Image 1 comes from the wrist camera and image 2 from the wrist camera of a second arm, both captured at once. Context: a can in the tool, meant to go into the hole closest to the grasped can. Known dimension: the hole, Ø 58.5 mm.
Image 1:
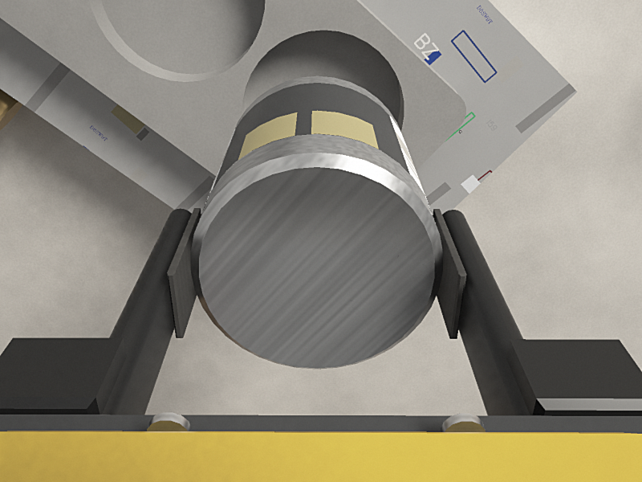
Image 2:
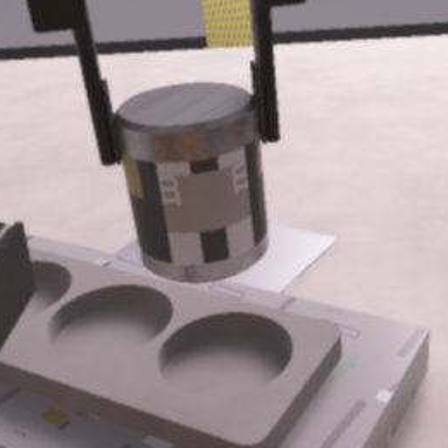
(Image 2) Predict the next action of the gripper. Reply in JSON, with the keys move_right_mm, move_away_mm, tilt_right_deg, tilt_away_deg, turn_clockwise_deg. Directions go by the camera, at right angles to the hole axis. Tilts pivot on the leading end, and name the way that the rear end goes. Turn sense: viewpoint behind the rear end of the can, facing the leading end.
{"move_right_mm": 2.2, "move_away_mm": -0.8, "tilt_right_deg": 0, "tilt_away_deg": 0, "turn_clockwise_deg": 0}
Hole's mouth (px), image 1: (323, 114)
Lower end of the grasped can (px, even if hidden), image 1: (317, 163)
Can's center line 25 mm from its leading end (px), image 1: (317, 199)
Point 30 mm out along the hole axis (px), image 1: (324, 142)
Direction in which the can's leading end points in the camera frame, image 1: [0.00, -0.48, 0.88]
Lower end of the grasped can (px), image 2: (206, 251)
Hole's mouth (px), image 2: (225, 351)
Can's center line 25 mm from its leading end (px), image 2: (198, 194)
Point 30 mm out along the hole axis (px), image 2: (217, 293)
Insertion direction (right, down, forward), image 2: [0.06, 0.86, 0.51]
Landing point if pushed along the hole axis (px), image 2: (220, 350)
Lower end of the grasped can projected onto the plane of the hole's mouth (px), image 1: (317, 112)
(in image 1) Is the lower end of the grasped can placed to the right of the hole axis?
No
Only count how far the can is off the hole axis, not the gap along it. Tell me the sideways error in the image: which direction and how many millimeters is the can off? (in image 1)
Left, 2 mm
